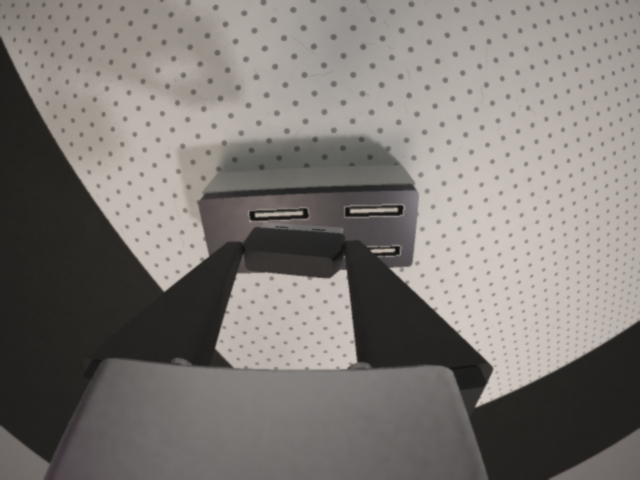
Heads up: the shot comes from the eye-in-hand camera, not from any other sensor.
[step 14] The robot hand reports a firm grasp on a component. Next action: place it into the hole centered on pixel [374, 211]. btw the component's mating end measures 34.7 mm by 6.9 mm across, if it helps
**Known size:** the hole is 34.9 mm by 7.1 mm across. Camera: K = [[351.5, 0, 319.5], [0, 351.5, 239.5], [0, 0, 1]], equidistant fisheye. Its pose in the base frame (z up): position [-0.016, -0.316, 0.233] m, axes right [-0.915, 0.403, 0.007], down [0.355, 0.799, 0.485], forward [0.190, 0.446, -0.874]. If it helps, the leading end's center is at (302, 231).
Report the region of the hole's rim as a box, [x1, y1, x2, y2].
[344, 204, 404, 217]
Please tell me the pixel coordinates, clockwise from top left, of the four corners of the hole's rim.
(344, 206), (404, 204), (403, 215), (344, 217)
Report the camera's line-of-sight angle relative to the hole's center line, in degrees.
26 deg
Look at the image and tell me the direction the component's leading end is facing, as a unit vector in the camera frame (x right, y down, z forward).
[0.17, -0.49, 0.85]
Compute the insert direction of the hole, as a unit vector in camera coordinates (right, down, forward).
[-0.01, -0.49, 0.87]
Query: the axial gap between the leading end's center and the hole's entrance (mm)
54 mm
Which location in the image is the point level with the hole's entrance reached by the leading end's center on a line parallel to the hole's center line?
(306, 186)
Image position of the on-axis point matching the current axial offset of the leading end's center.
(391, 261)
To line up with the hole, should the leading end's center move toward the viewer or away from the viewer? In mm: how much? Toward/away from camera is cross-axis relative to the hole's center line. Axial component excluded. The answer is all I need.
Away, 21 mm
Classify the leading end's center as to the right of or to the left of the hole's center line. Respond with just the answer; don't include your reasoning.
Left
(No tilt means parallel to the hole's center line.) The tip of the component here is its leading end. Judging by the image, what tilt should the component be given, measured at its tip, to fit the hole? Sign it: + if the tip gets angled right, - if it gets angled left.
-10°
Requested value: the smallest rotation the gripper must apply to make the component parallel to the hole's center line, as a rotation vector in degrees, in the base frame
[-3, -10, 0]
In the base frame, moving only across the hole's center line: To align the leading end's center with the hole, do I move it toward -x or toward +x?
-x
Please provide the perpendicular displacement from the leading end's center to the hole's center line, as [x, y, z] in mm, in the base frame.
[-29.9, 29.3, 0.0]
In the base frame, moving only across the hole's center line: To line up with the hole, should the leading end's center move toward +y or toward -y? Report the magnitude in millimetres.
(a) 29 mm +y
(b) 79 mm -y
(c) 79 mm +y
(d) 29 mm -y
a
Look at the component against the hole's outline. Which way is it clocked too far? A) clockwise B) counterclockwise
A
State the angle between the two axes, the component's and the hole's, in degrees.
10 deg
